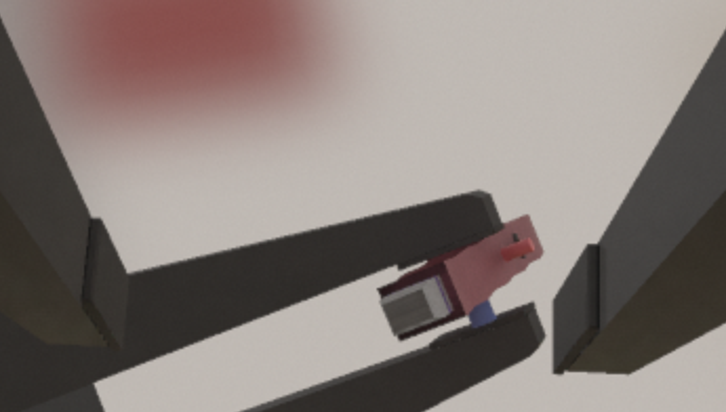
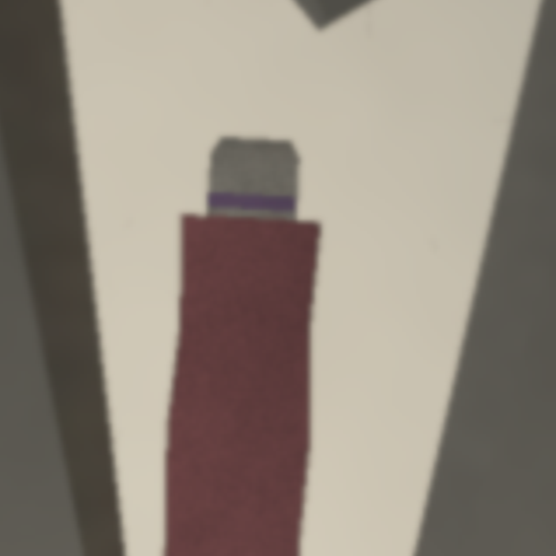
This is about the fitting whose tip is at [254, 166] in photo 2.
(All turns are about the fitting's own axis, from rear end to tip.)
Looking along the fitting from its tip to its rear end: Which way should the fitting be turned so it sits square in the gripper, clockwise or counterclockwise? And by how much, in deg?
1.1° clockwise
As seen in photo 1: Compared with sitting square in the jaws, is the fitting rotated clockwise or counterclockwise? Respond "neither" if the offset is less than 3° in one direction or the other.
neither
